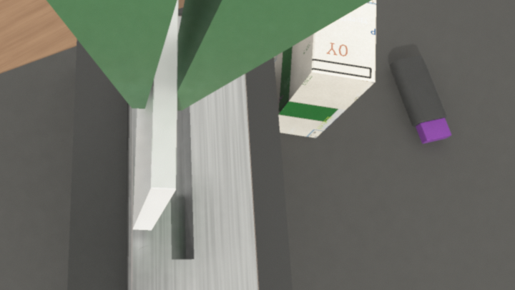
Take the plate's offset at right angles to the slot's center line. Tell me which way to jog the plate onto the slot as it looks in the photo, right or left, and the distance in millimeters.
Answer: Right, 14.4 millimeters
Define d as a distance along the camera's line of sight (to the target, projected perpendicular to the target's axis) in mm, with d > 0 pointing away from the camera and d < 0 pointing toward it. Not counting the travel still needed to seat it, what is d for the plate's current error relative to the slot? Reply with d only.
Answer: 3.2
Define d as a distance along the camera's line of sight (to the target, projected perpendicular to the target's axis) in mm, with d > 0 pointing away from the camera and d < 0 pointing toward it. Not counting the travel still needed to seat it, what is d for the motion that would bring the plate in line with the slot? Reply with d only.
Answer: -3.2
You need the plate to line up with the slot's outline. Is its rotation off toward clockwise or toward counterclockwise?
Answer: It's off toward clockwise.
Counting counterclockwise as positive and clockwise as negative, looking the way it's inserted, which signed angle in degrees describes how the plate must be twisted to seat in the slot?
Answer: 2°
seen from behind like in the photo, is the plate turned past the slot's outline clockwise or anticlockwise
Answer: clockwise
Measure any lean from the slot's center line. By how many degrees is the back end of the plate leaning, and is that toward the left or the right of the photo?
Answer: 2°, toward the right.
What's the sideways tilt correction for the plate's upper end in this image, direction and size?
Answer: Left, 2°
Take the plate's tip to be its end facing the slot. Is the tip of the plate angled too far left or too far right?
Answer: Too far left
